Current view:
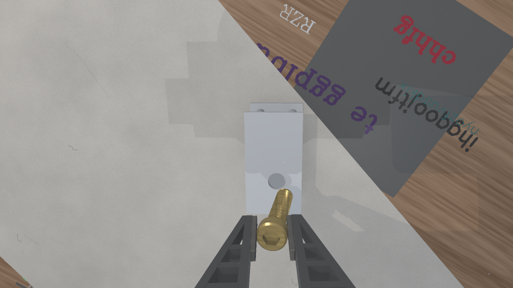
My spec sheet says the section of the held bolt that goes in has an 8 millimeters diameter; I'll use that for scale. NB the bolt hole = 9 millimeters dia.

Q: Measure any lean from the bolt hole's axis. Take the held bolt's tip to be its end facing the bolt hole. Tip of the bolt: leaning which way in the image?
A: Right
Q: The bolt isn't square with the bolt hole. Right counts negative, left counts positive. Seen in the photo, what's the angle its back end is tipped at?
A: 5°
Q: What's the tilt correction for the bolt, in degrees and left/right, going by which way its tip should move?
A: 5° left
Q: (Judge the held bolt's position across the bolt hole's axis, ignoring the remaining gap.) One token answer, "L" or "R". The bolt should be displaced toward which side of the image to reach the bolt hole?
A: L
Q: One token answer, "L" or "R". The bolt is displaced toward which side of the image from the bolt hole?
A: R
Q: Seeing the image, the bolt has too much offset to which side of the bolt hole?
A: The right
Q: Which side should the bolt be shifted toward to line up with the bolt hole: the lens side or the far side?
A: the lens side
